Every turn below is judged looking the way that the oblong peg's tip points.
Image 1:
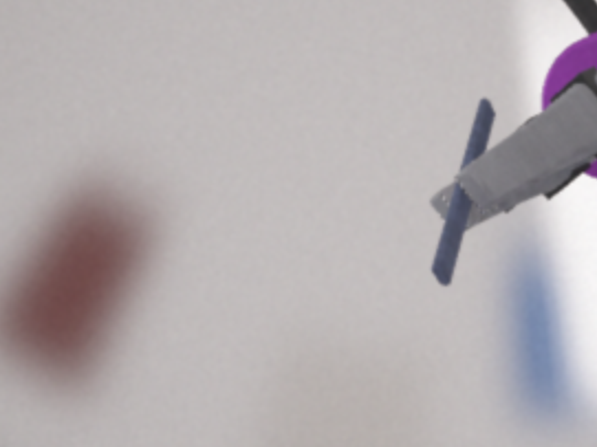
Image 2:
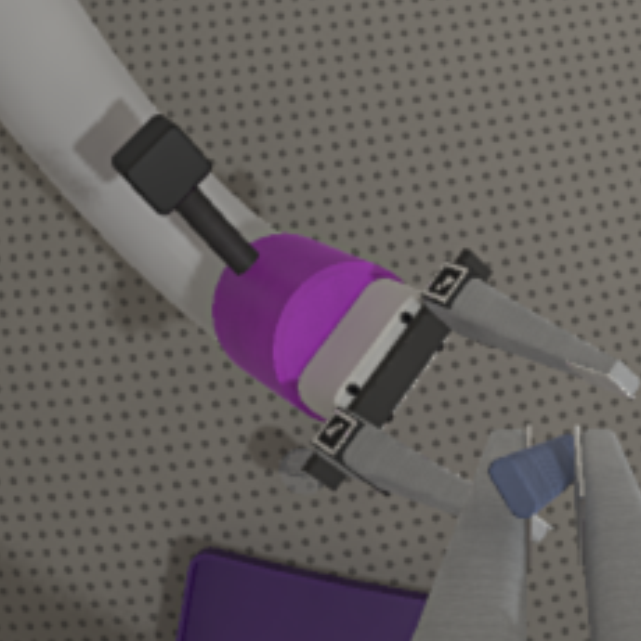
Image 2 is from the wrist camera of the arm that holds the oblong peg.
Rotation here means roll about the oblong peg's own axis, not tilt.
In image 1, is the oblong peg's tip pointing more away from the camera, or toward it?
toward
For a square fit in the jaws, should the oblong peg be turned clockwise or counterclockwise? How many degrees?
30.8° clockwise
